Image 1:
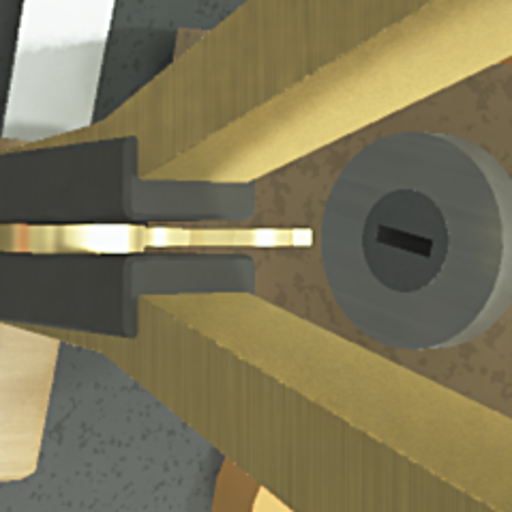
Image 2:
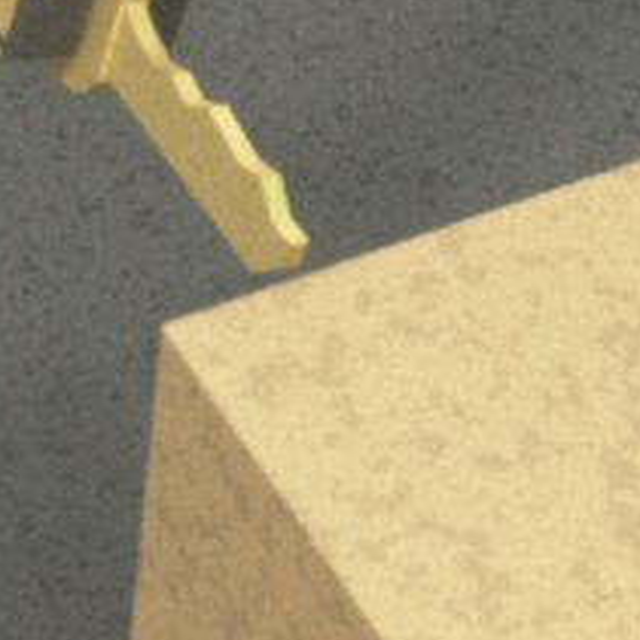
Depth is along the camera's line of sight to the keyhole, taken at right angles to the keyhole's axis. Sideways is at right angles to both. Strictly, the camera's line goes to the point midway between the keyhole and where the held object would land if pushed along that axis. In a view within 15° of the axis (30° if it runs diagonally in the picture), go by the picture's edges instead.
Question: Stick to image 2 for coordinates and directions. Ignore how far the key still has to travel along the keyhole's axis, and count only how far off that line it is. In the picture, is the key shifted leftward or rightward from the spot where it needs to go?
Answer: It's shifted rightward.
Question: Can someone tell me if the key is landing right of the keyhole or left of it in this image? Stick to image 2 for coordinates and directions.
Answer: It's landing right of it.
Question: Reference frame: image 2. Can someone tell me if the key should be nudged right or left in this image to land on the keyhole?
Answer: It should be nudged left.
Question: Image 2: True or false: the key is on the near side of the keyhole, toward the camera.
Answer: True
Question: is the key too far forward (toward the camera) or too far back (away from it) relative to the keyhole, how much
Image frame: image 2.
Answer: too far forward, 0.6 mm
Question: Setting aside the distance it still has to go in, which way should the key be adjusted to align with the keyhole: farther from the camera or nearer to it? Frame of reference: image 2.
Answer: Farther
